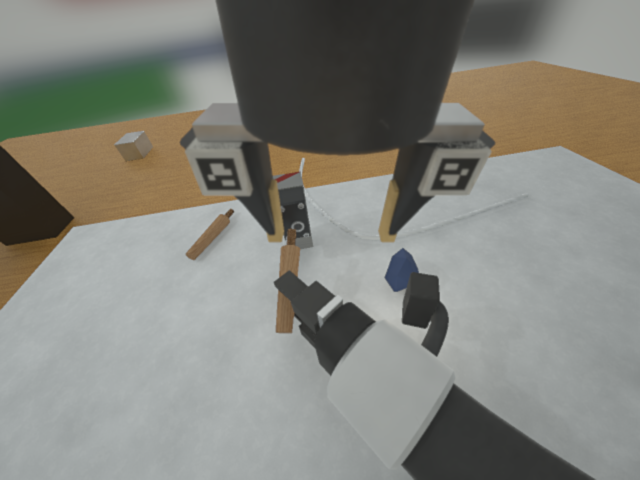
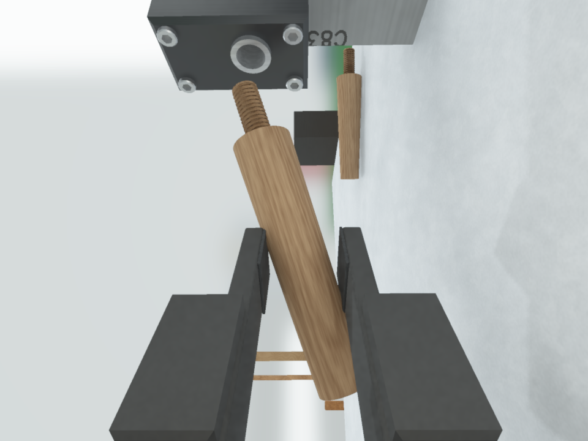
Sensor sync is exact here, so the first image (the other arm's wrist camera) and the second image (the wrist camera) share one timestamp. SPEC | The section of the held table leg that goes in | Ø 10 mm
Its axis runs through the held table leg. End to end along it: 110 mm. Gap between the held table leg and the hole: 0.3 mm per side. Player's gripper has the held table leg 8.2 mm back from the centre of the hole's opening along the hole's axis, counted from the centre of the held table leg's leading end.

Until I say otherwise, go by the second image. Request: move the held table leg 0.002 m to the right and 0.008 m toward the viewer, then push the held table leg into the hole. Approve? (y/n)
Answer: No. Tilt the held table leg's rear end 20° to the left and 7° toward the viewer, pivoting on its tip. Then make that move, and slide it straight in.
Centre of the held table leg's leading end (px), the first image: (292, 230)
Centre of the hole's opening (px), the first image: (297, 227)
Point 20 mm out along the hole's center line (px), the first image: (299, 238)
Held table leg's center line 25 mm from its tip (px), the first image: (290, 250)
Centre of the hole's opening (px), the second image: (250, 57)
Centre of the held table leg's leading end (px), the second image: (244, 88)
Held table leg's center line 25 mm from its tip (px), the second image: (263, 146)
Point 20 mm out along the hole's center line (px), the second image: (247, 98)
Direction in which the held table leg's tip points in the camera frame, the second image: [-0.31, -0.92, 0.22]
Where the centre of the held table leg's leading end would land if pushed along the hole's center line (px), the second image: (245, 72)
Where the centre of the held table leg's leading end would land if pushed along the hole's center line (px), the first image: (291, 226)
